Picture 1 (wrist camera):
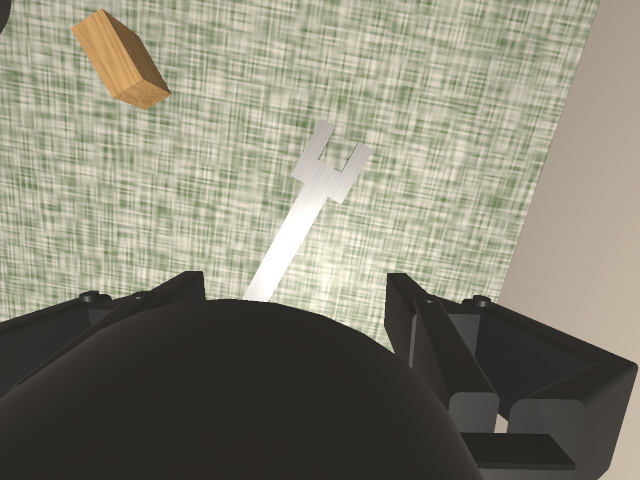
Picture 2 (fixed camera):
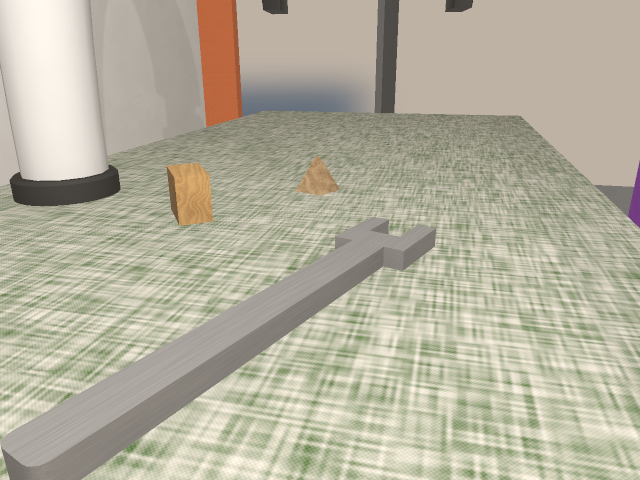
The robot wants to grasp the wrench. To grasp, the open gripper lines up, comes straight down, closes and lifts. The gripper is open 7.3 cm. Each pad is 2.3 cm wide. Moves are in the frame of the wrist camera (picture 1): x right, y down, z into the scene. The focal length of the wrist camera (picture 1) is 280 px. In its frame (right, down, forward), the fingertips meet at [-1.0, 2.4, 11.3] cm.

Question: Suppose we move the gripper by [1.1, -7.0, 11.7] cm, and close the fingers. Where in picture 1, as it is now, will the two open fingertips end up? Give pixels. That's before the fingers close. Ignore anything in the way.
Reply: [277, 184] and [365, 184]

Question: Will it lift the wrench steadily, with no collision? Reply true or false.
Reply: false

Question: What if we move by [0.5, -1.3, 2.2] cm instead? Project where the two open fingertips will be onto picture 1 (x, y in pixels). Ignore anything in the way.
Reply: [233, 262] and [384, 263]

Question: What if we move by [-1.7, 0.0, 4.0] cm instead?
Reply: [203, 283] and [336, 284]

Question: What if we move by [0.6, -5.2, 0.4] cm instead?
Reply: [223, 174] and [396, 175]

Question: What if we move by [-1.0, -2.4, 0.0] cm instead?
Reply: [181, 238] and [361, 240]
